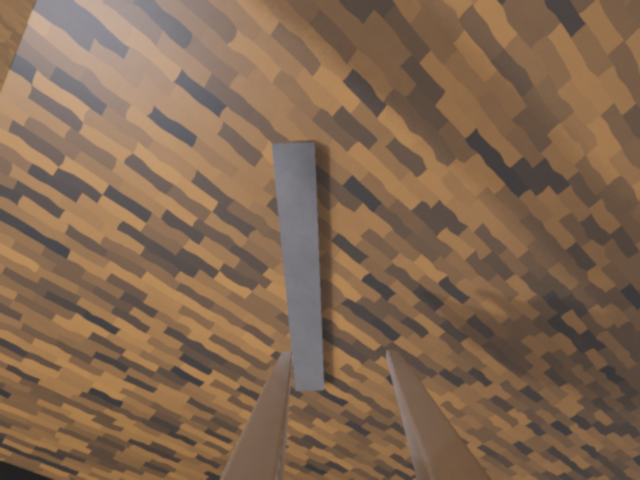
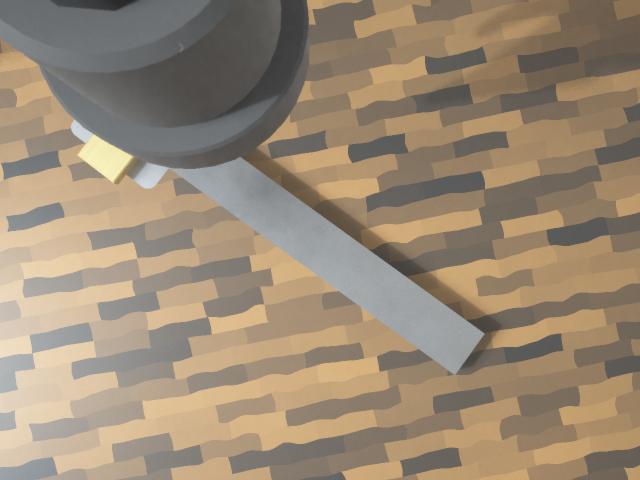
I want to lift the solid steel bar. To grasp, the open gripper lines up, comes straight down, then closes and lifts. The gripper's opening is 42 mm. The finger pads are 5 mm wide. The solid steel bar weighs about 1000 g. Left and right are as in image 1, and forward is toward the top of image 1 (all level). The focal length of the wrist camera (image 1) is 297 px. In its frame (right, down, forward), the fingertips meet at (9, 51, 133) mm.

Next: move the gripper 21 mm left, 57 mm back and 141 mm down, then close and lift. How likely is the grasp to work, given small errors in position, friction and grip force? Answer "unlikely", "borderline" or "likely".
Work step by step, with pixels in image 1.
Open fingertips: (283, 287) and (327, 286)
Their height above the table: 5 mm
Way in: clear.
The fingers overlap it by 12 mm from their tips.
Width at the pads: 31 mm
Once gripped, the pads press on it head-on.
Weight: about 1000 g
Center of mass: (303, 286), 3 mm horizontally from the middle of where it's gripped
The pads can hold that.
Answer: likely

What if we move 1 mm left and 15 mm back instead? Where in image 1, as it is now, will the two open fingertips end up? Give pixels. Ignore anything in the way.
(291, 379) and (380, 378)
